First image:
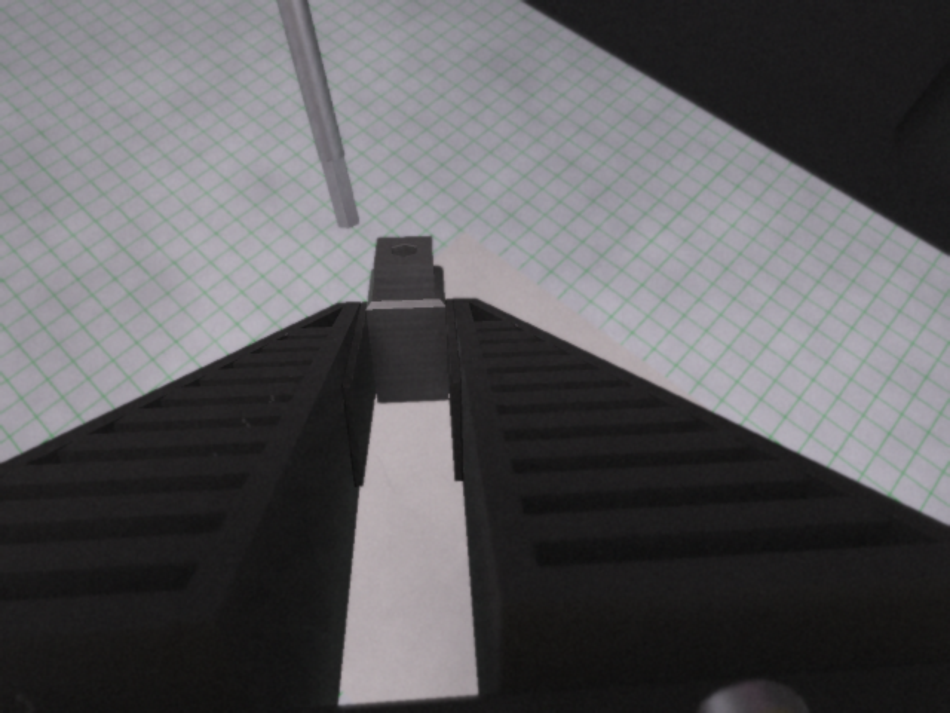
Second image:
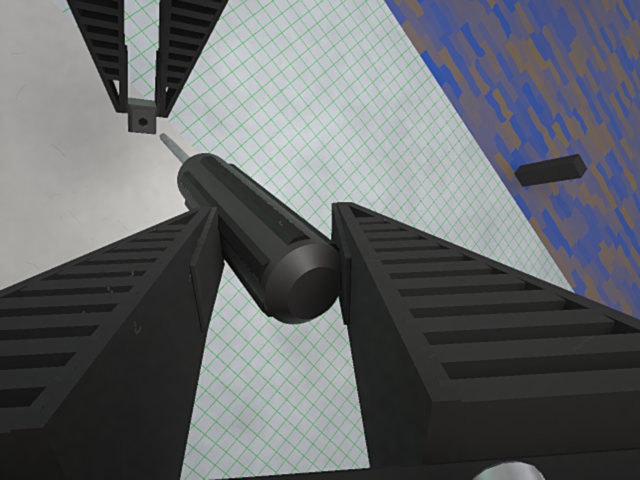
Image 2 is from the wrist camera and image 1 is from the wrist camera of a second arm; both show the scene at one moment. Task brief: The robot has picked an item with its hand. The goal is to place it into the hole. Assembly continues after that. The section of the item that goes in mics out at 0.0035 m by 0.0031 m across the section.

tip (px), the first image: (349, 223)
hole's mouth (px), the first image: (404, 249)
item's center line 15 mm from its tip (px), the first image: (322, 118)
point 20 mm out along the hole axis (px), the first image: (393, 101)
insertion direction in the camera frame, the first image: [0.00, 0.81, 0.59]
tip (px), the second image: (163, 136)
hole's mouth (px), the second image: (143, 122)
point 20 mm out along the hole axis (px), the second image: (145, 133)
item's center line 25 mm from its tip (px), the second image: (176, 150)
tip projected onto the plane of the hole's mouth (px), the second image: (163, 135)
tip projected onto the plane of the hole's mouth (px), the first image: (350, 237)

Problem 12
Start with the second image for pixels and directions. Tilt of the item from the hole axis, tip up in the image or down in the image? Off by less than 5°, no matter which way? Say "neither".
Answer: neither

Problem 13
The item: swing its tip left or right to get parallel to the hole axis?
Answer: right

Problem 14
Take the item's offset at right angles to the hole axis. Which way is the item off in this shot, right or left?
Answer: It's off to the right.

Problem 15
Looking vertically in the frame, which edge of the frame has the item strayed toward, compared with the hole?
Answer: The bottom edge

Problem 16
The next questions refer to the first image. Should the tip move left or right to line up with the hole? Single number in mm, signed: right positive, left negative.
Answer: 7.4

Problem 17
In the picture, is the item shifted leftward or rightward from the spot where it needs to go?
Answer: It's shifted leftward.
